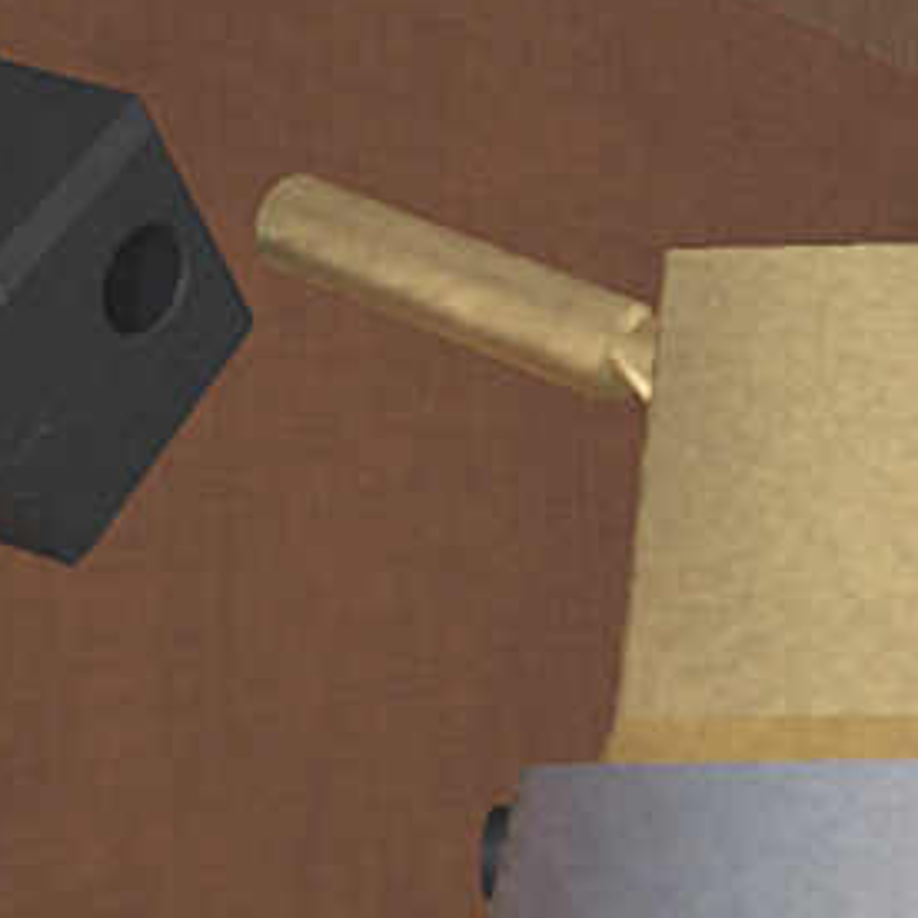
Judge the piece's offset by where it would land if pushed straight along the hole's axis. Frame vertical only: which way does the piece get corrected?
Toward the bottom
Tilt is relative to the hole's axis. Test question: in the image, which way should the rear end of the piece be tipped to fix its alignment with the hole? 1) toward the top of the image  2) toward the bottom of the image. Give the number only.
1
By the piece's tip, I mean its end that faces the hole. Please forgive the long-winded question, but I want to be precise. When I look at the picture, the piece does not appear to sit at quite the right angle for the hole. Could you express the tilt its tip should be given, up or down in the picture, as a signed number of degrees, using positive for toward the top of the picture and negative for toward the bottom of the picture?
-6°
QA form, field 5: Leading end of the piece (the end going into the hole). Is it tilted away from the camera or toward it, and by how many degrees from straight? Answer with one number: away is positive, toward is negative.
8°
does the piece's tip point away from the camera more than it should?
yes
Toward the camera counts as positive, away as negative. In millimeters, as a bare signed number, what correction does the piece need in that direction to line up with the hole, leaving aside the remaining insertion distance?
2.9
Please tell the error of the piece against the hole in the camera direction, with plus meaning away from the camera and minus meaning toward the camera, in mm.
+2.9 mm
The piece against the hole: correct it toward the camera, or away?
toward the camera
